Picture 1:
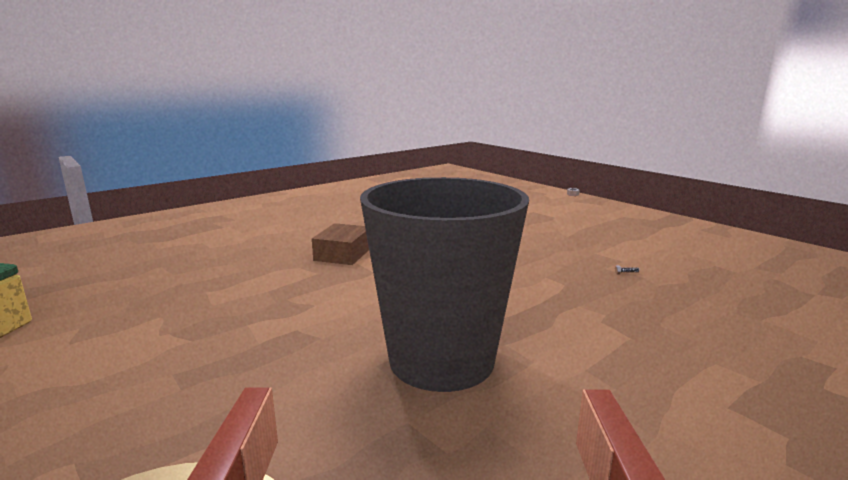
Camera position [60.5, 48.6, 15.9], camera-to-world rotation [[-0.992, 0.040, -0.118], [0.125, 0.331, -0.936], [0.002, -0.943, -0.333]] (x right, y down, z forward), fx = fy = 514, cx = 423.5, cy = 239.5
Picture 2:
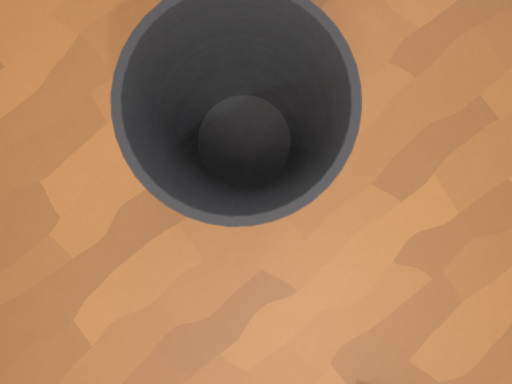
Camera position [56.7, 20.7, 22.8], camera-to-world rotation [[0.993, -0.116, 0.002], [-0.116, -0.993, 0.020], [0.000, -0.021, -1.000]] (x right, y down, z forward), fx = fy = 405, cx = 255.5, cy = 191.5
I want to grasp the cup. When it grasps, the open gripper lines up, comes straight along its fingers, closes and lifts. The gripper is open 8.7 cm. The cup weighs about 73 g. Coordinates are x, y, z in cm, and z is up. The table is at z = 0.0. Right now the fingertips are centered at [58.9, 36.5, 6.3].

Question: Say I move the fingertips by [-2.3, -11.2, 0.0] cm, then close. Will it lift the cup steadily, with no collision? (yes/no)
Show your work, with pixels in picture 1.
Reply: Open fingertips: [355, 265] and [531, 265]
Their height above the table: 6.2 cm
Way in: clear.
The fingers overlap it by 2.6 cm from their tips.
Width at the pads: 7.1 cm
Once gripped, the pads press on it about 20° from head-on.
Weight: about 73 g
Center of mass: [442, 287]
The pads can hold that.
Answer: yes
